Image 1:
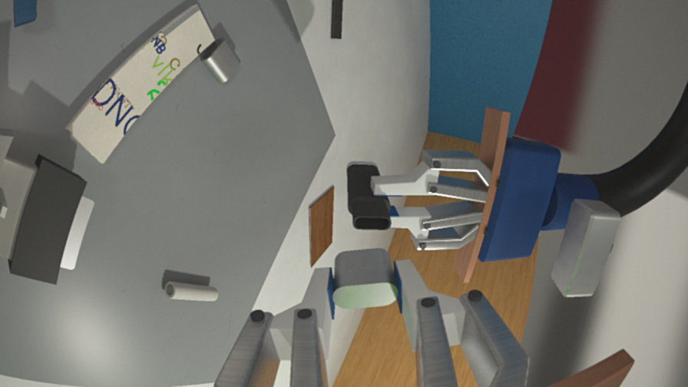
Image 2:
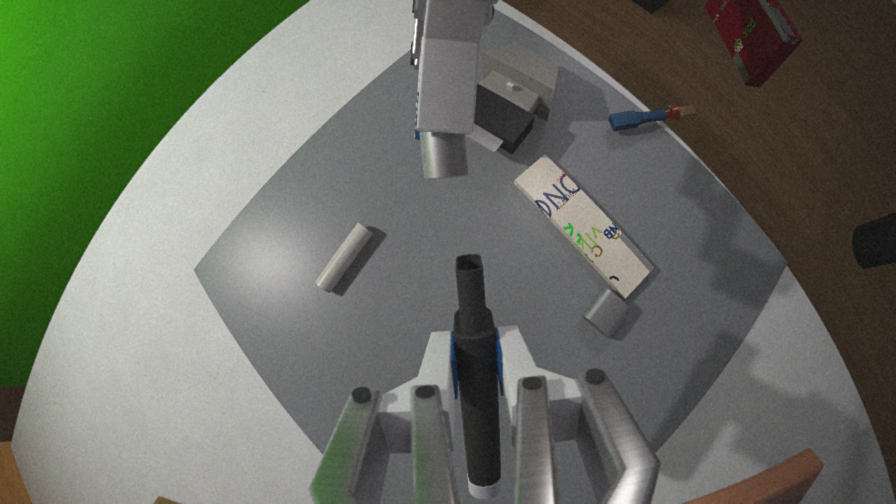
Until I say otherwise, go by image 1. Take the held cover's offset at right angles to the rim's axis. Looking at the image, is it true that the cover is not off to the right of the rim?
Yes
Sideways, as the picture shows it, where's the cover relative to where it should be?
Too far left
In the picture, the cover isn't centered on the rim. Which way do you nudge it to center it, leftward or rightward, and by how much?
Rightward, 7.0 mm
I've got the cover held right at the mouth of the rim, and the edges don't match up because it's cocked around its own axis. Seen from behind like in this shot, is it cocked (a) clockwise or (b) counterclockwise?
b
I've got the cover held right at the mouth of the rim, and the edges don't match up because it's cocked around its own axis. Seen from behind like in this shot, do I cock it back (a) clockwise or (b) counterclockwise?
a
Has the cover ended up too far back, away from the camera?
Yes
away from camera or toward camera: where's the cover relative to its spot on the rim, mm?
away from camera, 3.6 mm
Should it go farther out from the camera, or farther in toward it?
Farther in toward the camera, 3.6 mm.
